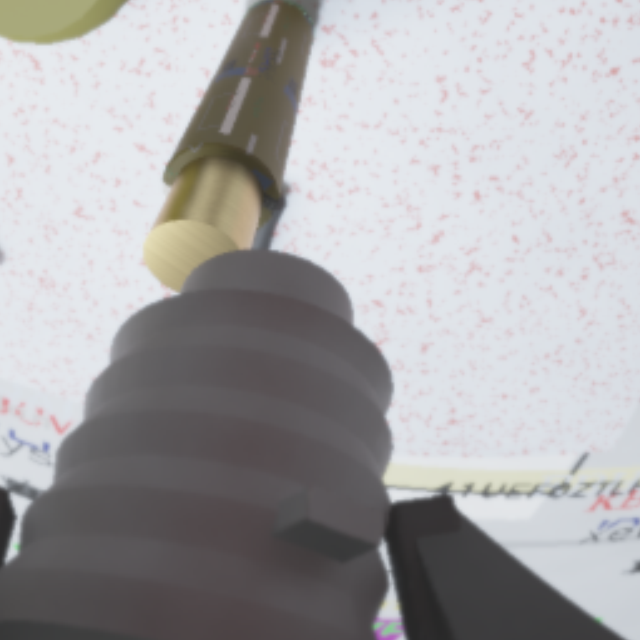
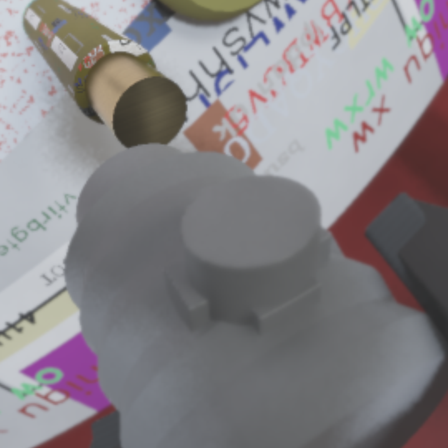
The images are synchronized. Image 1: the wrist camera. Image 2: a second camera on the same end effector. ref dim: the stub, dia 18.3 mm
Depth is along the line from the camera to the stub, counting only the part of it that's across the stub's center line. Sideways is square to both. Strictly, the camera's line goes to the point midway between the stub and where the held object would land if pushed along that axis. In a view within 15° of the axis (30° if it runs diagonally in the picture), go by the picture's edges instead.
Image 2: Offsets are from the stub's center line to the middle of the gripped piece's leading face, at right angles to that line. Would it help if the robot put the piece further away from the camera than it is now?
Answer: No
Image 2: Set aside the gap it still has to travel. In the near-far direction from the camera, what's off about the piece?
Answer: It's too far from the camera.
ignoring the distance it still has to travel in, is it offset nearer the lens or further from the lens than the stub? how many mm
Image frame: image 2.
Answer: further from the lens, 6 mm
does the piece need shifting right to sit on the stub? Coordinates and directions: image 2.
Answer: yes
